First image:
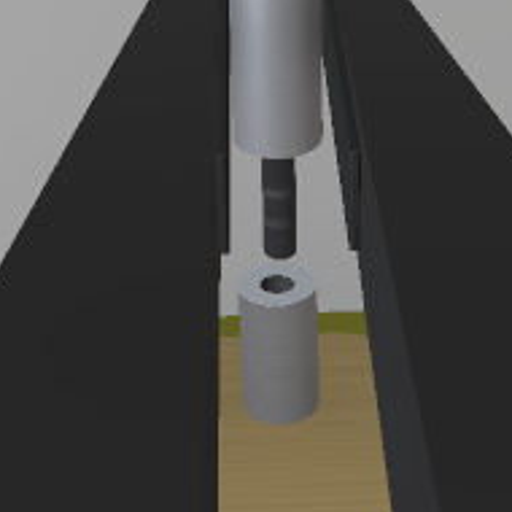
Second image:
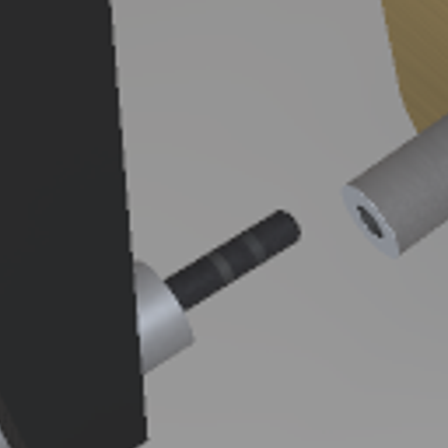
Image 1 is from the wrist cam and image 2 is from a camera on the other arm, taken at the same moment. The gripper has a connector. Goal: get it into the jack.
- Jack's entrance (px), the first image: (277, 284)
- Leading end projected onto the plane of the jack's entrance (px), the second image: (357, 177)
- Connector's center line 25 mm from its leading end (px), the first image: (276, 37)
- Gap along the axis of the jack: 7.7 mm
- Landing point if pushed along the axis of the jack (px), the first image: (282, 318)

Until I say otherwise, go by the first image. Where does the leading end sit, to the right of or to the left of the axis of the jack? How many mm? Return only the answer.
Right, 0.4 mm
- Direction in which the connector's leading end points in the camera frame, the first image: [0.02, 0.93, 0.36]
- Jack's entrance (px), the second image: (370, 221)
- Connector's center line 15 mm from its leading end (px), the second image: (153, 308)
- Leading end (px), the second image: (292, 222)

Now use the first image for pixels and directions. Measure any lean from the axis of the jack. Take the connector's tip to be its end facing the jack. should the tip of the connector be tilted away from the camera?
no

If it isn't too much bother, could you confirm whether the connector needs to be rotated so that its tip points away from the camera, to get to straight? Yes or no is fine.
No

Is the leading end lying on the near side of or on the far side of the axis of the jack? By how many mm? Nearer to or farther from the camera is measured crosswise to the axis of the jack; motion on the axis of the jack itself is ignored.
Near side, 6.9 mm

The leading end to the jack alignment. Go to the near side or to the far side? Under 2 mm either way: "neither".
Far side
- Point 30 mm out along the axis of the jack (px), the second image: (109, 407)
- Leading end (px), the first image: (280, 253)

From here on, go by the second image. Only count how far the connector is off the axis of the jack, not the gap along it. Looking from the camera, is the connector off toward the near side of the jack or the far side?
Near side

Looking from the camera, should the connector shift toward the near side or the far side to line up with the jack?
Far side
